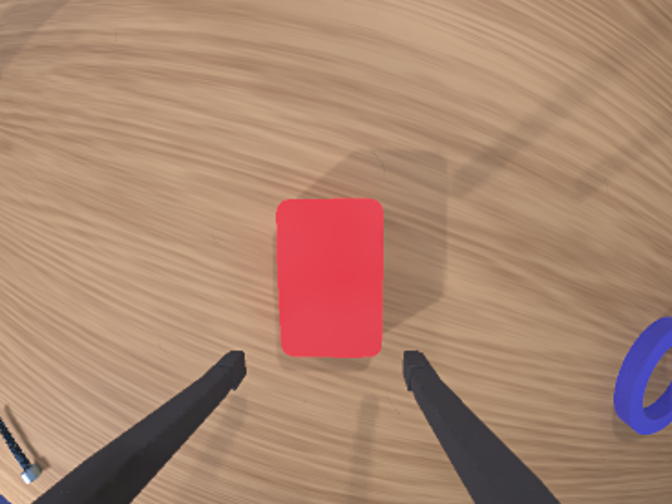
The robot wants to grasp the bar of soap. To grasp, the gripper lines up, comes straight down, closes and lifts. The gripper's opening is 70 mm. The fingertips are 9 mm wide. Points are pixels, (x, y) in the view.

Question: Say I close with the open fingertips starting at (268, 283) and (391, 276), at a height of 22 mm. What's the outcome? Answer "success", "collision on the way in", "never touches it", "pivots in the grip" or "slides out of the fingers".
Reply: success
